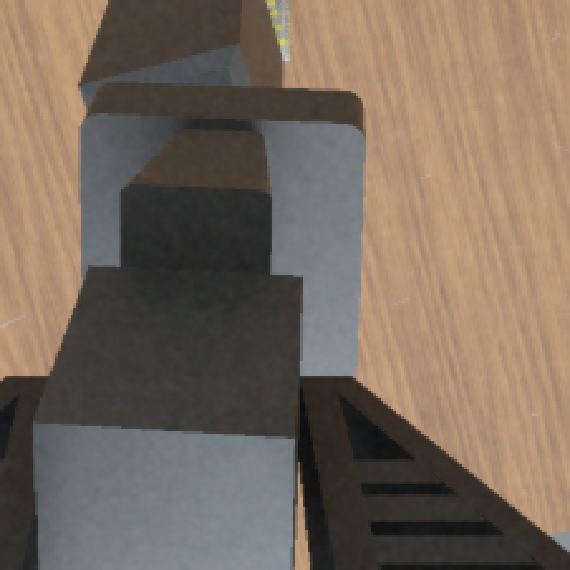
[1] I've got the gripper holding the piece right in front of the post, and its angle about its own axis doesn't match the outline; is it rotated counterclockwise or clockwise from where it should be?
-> It's rotated 17° clockwise from where it should be.

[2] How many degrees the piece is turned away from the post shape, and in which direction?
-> 17° clockwise

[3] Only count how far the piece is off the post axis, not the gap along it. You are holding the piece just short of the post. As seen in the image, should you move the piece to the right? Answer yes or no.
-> No

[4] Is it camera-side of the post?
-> Yes.

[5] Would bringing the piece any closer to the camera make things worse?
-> Yes

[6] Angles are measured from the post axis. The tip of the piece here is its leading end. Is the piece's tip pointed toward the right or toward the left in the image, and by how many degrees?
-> Toward the right, 2°

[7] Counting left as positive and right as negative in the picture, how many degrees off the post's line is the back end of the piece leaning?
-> 2°

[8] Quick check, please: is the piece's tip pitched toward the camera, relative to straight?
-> No

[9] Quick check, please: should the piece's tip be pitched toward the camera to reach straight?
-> Yes

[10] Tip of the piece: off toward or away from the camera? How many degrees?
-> Away, 2°
